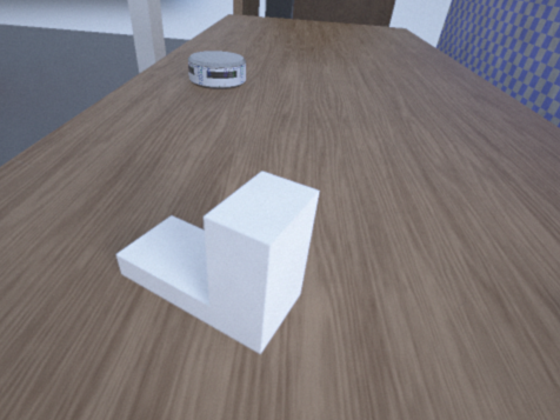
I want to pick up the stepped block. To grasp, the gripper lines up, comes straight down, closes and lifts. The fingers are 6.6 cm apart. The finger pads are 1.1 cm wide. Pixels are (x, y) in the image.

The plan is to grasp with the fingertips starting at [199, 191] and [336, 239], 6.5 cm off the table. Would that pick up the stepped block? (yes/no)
yes
